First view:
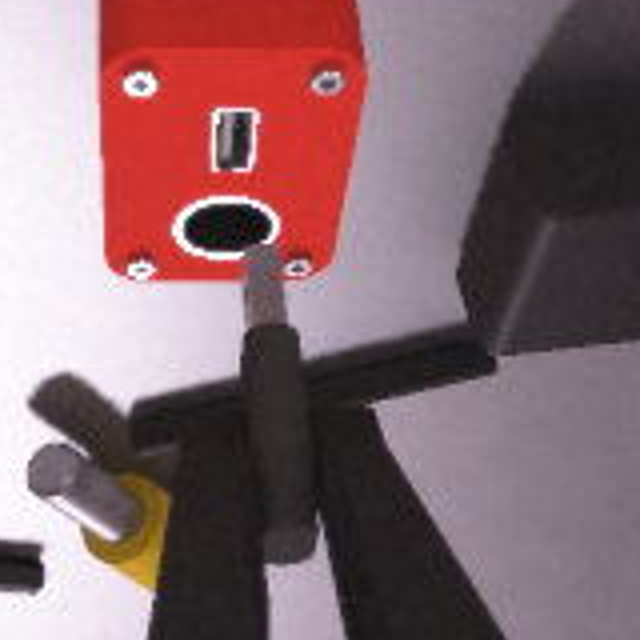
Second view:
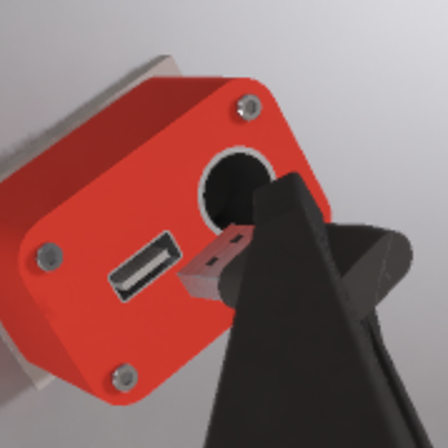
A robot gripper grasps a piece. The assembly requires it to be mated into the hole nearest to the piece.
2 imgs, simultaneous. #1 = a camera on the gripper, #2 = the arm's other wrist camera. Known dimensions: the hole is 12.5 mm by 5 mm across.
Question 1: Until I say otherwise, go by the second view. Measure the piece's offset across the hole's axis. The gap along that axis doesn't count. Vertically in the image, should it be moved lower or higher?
Lower
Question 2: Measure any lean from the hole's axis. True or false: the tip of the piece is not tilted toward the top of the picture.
True
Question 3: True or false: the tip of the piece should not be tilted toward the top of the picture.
False
